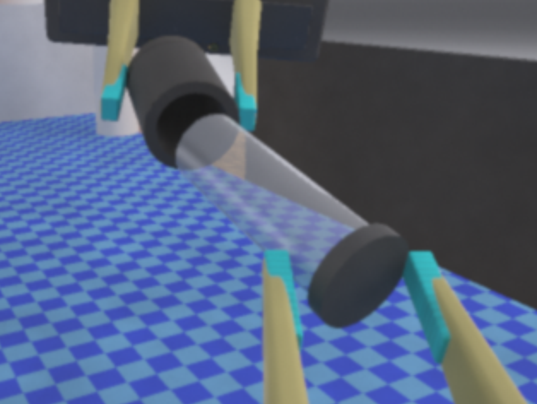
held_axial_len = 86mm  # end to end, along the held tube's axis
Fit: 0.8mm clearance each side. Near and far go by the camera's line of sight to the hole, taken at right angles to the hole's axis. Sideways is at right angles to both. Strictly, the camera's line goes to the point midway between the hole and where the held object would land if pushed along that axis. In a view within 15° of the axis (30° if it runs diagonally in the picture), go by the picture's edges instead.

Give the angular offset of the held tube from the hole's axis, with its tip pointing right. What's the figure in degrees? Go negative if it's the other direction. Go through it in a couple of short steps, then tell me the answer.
Tip at (206, 147)
50 mm back along its center line: (289, 217)
If it were straight, that would be at (244, 225)
The difference has a component of 43.8 px right
At about 3.19 px/mm, that's 43.8 / 3.19 = 13.7 mm
Its back end leans asin(13.7 / 50) = 16° that way, so its tip points left
So: -16

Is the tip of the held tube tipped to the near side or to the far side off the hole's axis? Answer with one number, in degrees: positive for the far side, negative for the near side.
-9

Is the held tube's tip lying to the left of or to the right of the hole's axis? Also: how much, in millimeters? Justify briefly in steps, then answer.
Tip at (206, 147), hole at (192, 127)
Gap along the axis ≈ 13.9 mm
Pushed straight in, it lands at (197, 130)
Its miss has a component of 3.8 px right
Scale that way ≈ 2.6 px/mm
Offset = 3.8 / 2.6 = 1.5 mm
So: 1.5 mm right

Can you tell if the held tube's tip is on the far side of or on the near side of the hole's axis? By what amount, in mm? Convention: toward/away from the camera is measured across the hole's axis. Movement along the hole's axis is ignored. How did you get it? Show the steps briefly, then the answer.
Tip at (206, 147), hole at (192, 127)
Gap along the axis ≈ 13.9 mm
Pushed straight in, it lands at (197, 130)
Its miss has a component of 4.7 px to the far side
Scale that way ≈ 2.27 px/mm
Offset = 4.7 / 2.27 = 2.1 mm
So: 2.1 mm to the far side

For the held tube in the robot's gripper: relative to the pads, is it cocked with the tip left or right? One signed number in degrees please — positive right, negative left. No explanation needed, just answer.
-32
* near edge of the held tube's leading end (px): (196, 123)
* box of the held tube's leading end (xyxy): [178, 117, 233, 176]
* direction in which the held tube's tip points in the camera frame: [-0.52, -0.55, 0.66]
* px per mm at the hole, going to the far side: 2.3
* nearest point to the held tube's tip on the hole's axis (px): (200, 145)
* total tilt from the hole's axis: 18°
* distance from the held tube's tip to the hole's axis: 2.5 mm
